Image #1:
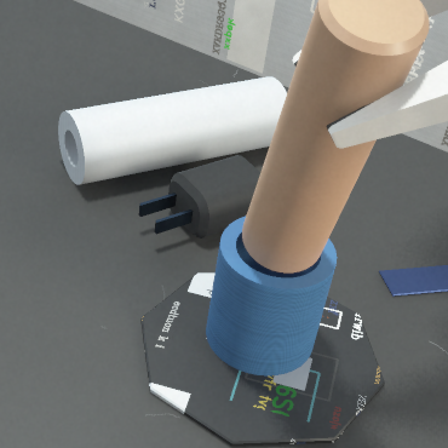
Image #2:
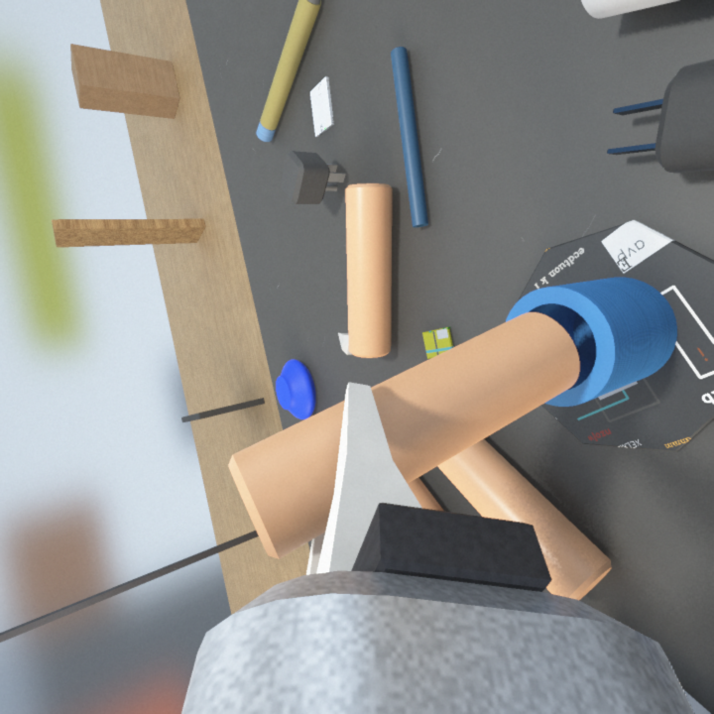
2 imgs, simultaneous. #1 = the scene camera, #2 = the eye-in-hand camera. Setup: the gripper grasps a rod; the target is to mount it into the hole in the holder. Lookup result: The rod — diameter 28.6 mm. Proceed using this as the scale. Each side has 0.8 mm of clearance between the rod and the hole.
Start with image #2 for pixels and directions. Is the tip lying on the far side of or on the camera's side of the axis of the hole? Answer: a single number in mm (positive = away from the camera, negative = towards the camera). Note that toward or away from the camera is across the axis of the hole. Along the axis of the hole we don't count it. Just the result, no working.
-0.2
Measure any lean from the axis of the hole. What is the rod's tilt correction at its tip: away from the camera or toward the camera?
The tip needs 14° away from the camera.
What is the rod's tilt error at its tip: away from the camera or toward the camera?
The tip is off by 14° toward the camera.
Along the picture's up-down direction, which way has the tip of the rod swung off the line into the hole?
Upward
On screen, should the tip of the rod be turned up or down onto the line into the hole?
down
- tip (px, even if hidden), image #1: [281, 240]
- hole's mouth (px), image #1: [278, 249]
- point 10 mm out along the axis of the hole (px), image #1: [283, 226]
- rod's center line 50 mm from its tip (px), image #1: [318, 150]
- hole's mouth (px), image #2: [552, 347]
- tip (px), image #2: [546, 350]
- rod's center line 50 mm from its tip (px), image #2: [426, 414]
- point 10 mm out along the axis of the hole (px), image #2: [534, 352]
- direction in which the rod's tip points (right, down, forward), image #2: [0.86, -0.39, 0.33]
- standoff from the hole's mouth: 3.8 mm
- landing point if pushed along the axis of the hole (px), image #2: [553, 348]
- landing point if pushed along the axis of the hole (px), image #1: [279, 249]
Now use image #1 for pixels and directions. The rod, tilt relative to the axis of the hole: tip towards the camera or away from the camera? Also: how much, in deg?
away, 16°
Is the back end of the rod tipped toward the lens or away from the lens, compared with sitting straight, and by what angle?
Toward the lens, 16°
